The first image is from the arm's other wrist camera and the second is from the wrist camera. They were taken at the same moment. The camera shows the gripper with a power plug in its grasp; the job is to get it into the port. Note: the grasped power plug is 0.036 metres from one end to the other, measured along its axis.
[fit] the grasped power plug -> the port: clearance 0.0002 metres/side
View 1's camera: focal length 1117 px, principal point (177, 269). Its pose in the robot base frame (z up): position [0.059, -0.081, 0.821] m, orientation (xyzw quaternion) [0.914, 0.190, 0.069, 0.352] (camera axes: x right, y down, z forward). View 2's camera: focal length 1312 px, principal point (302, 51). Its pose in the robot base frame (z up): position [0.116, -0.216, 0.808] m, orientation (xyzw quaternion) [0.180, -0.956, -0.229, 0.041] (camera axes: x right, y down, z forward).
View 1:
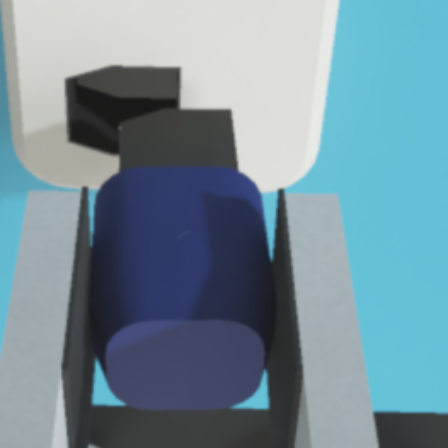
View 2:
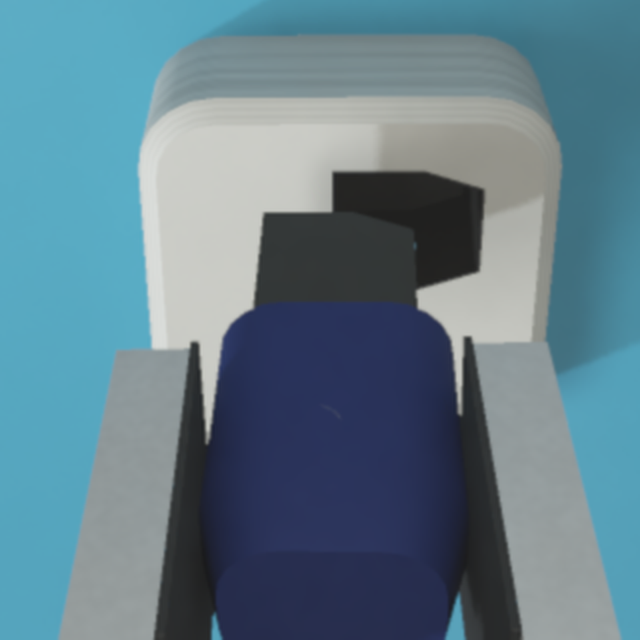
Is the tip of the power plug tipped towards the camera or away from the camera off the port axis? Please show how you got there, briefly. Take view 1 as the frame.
If it were straight, the power plug would be seen about 36° from end-on
It's seen about 34° from end-on
Its rear end leans 36 - 34 = 2° towards the camera, so its tip points away from the camera
Answer: Away
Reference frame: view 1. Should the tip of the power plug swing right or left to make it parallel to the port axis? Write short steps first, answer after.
Tip at (175, 151)
30 mm back along its center line: (183, 325)
If it were straight, that would be at (172, 333)
The difference has a component of 9.8 px right
At about 10.21 px/mm, that's 9.8 / 10.21 = 1.0 mm
Its rear end leans asin(1.0 / 30) = 2° that way, so its tip points left
Answer: Right
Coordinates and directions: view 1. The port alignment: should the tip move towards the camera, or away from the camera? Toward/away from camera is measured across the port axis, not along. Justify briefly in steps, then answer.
View 1: tip at (175, 151), port at (123, 112)
View 2: tip at (339, 266), port at (407, 231)
Let g be the gap along the axis, d the offset away from view 1's camera, and s the offset to the right in view 1
s ≈ 6.5 mm
In view 1 it looks 4.1 mm out along the axis: 0.56 g + 0.83 d - 0.03 s = 4.1
In view 2 it looks 2.4 mm out along the axis: 0.57 g - 0.81 d - 0.12 s = 2.4
Solving: g = 6.6 mm, d = 0.7 mm
Answer: Towards
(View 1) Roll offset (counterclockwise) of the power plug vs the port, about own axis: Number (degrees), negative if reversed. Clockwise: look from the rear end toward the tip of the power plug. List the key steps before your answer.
Across its tip, its midline runs from (120, 152) to (229, 151)
Matched to the port, that would run from (120, 151) to (229, 152)
So it's rolled about 1° counterclockwise
Answer: 1
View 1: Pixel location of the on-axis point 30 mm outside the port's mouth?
(110, 279)
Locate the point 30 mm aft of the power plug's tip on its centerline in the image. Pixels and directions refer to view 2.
(333, 544)
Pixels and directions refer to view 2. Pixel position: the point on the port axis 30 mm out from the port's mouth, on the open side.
(434, 470)
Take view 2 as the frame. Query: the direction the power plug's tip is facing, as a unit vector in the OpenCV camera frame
[0.04, -0.48, 0.88]
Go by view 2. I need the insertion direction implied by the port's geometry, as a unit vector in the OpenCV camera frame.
[0.00, -0.45, 0.89]
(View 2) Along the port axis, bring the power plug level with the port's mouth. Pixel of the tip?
(337, 223)
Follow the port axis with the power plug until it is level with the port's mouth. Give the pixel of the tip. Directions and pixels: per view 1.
(175, 119)
